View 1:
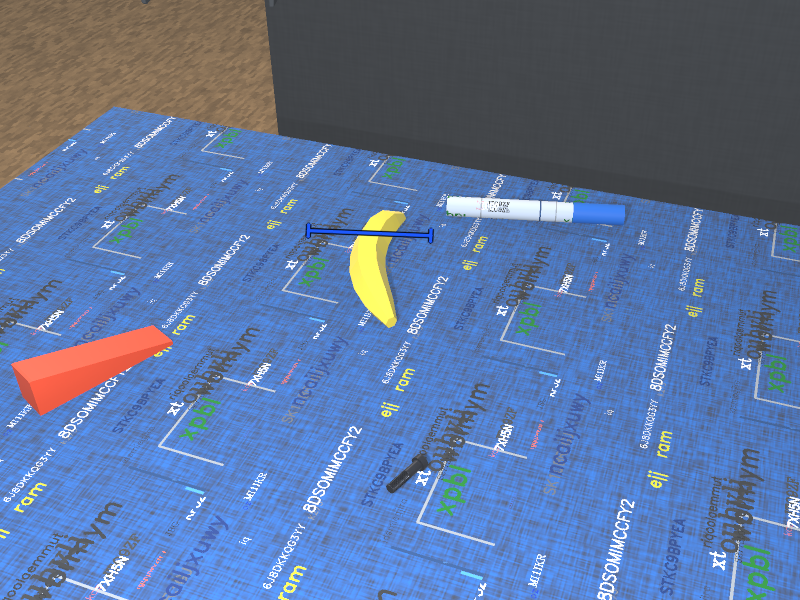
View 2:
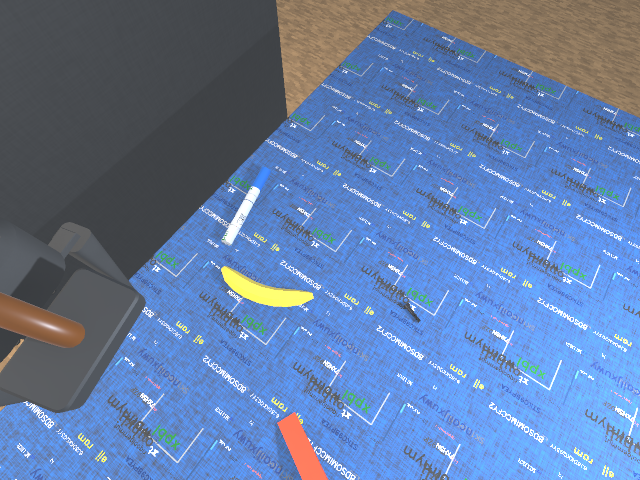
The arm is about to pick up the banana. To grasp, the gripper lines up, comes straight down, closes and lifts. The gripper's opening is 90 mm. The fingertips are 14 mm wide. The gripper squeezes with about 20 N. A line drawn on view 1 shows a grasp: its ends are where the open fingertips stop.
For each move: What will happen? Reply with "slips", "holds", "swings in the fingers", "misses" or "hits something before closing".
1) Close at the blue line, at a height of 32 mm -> misses
